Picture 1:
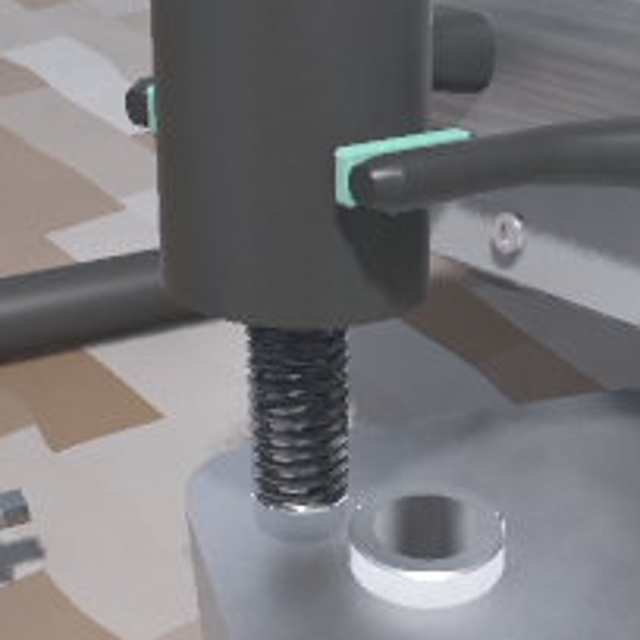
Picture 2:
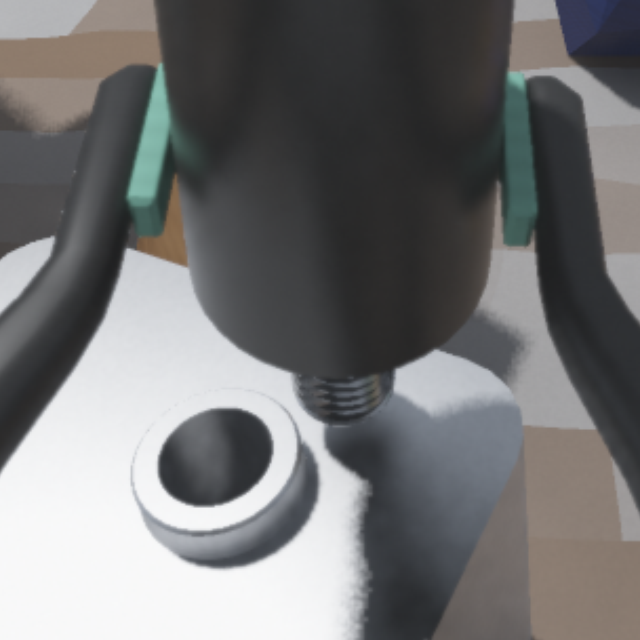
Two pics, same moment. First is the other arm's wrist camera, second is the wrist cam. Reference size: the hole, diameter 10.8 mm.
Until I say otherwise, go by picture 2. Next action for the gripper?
Swing the gripped part's back end 4° left and 10° farther from the camera, pivoting on its tip. Shift the gripped part 13.1 mm left and 3.2 mm closer to the camera. Then slide it straight in.
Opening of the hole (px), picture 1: (427, 526)
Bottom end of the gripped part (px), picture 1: (299, 493)
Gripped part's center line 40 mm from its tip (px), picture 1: (293, 61)
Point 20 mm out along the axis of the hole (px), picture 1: (432, 348)
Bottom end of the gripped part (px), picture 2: (343, 382)
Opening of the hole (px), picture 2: (215, 455)
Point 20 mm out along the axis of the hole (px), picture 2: (167, 307)
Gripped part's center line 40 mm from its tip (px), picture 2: (337, 81)
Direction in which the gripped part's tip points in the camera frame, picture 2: [-0.03, 0.69, 0.72]
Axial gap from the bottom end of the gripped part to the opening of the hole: 1.0 mm
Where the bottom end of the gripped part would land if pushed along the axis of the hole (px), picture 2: (344, 388)
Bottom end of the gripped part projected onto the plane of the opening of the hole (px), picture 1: (300, 501)
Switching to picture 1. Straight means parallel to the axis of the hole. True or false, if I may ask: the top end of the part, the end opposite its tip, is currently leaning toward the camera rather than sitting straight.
False
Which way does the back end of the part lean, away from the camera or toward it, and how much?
Away from the camera, 10 degrees.
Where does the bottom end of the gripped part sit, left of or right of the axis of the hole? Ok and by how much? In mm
Left, 12.8 mm
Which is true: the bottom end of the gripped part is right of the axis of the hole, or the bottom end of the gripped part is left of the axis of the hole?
Left
